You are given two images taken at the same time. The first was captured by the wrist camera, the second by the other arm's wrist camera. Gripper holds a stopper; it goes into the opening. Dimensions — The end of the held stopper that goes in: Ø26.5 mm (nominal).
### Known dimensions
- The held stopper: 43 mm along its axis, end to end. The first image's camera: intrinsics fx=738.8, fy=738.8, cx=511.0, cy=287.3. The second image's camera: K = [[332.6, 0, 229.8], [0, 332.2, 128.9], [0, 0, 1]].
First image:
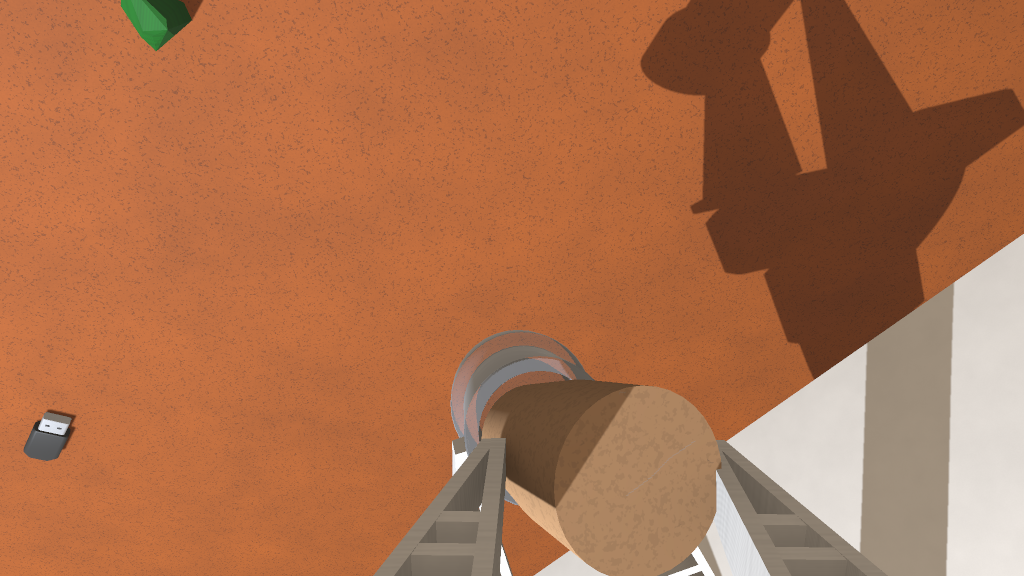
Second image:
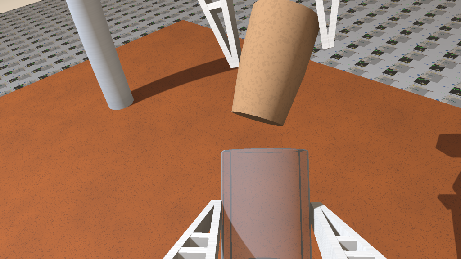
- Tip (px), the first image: (531, 436)
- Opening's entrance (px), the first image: (540, 432)
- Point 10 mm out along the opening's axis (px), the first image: (545, 440)
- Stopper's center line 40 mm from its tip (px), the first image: (631, 477)
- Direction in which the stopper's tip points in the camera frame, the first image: [-0.35, 0.04, 0.94]
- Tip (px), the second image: (257, 118)
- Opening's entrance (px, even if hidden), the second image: (264, 150)
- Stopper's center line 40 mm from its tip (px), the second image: (284, 23)
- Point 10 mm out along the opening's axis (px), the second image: (264, 125)
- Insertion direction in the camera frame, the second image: [0.00, 0.99, -0.12]
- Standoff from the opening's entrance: 12.8 mm
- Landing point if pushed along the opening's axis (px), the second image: (257, 151)
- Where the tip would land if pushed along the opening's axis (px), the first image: (526, 426)
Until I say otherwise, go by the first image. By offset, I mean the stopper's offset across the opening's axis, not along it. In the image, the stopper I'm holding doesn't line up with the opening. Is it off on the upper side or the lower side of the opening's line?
upper
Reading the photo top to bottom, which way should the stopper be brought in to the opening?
Toward the bottom
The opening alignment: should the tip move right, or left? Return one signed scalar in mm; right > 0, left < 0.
+3.0
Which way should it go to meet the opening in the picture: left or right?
Right
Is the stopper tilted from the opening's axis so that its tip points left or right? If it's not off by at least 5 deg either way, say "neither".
Left
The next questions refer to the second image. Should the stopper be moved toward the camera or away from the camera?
toward the camera
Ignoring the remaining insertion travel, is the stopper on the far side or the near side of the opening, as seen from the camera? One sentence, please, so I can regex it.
It is on the far side.
